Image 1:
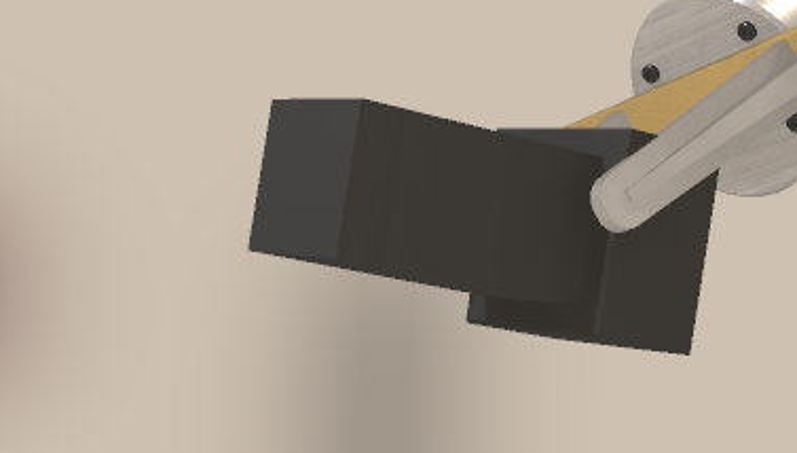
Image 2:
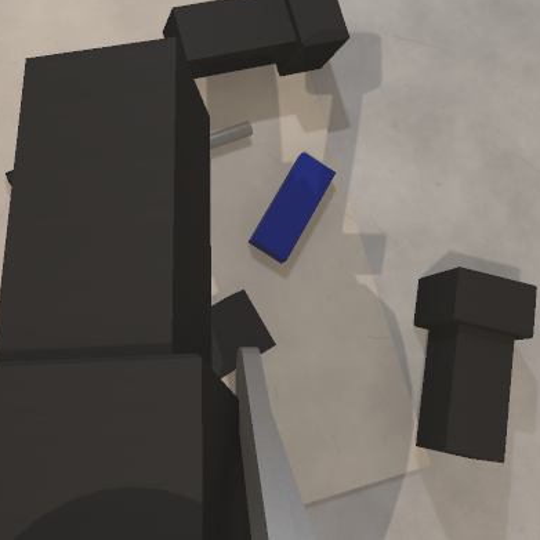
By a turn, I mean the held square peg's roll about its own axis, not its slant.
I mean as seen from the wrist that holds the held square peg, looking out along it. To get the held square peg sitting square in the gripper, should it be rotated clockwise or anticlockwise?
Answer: clockwise

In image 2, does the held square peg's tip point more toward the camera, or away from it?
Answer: away
